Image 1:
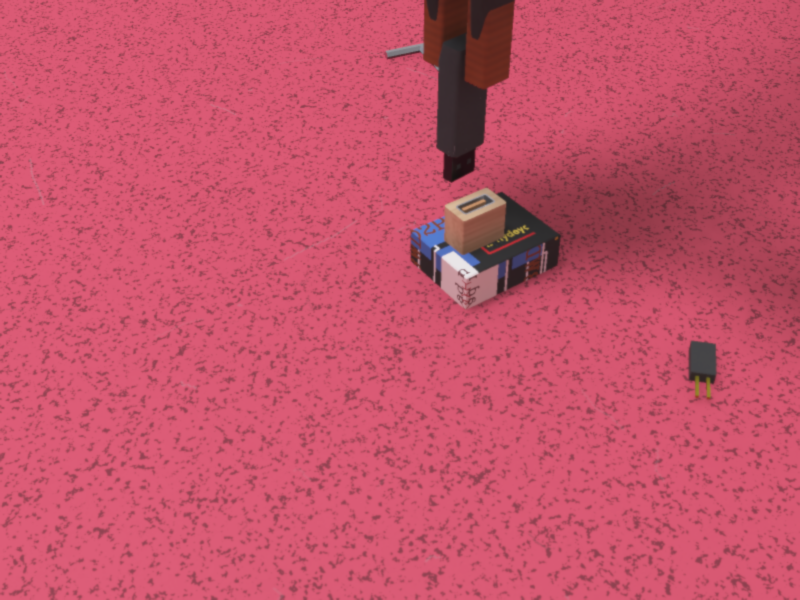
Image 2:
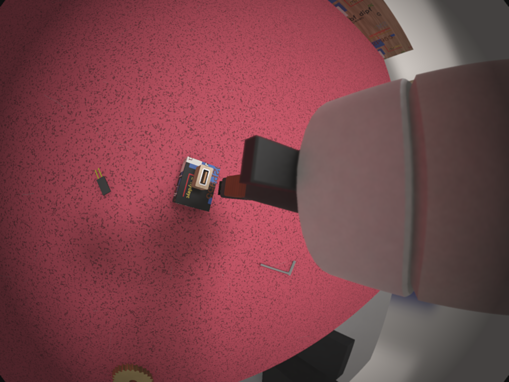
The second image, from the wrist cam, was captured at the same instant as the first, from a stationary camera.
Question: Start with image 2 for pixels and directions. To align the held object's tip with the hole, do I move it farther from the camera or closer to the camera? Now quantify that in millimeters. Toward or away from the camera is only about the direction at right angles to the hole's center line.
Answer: closer, 12.5 mm
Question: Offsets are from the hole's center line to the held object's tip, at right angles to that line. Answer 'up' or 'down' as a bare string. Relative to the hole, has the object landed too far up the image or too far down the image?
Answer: down
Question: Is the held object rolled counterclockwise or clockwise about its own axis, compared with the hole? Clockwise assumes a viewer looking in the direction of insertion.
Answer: counterclockwise
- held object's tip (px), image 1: (458, 174)
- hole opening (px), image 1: (475, 204)
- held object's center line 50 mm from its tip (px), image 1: (464, 45)
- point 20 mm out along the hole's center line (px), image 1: (477, 155)
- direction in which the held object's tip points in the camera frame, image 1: [0.00, 0.77, 0.64]
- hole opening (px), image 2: (204, 177)
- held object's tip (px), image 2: (220, 188)
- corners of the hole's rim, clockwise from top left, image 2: (203, 168), (209, 170), (205, 185), (199, 183)
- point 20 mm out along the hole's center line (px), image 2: (212, 174)
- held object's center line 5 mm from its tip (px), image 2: (223, 188)
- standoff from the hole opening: 1.3 mm
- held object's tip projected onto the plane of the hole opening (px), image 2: (220, 188)
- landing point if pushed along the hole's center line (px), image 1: (458, 177)
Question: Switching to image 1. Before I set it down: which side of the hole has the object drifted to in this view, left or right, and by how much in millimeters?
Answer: Left, 6.3 millimeters
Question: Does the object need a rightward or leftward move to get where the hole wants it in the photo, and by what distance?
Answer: Rightward, 6.3 mm
